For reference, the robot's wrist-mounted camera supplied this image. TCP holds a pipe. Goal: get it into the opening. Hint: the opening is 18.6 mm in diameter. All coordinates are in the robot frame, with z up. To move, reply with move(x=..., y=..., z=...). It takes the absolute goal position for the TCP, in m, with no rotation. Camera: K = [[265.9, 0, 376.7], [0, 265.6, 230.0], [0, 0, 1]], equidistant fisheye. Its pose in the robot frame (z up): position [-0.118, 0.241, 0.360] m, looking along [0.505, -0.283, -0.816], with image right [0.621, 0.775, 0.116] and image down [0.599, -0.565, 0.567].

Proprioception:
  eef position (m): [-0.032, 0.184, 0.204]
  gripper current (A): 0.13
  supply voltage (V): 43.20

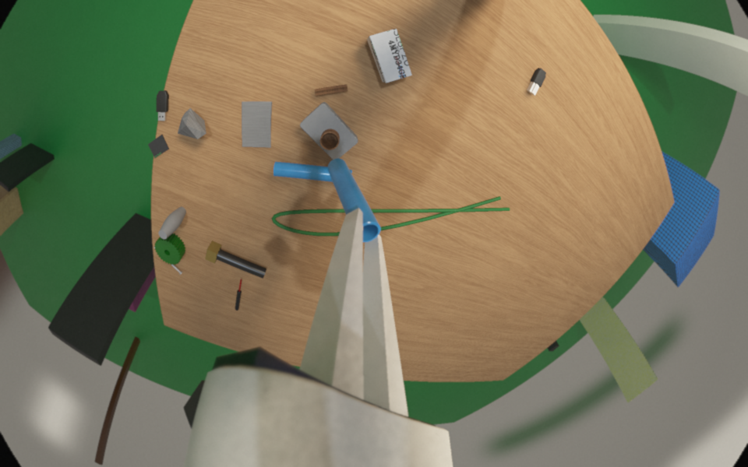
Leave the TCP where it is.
move(x=-0.032, y=0.184, z=0.204)
